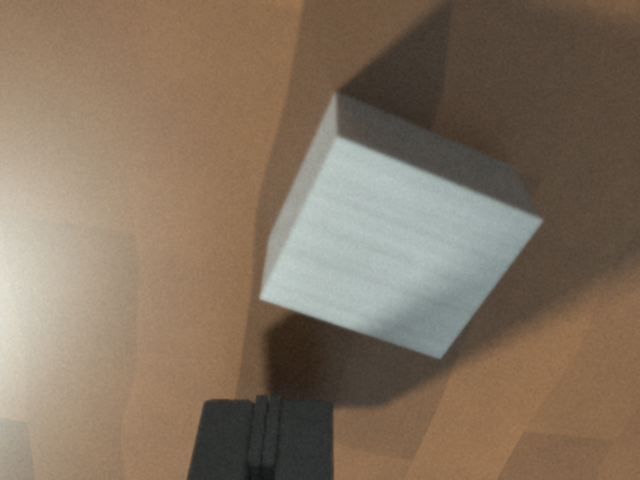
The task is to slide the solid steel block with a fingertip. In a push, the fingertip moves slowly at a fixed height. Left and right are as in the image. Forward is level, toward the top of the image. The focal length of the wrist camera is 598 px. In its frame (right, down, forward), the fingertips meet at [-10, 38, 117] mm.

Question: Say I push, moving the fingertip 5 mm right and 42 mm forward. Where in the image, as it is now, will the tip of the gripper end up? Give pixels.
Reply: [293, 258]

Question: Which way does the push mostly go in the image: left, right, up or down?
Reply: up

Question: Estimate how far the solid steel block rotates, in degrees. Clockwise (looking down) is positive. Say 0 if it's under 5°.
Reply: 24

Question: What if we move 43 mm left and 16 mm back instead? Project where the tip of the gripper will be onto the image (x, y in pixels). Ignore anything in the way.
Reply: [71, 478]
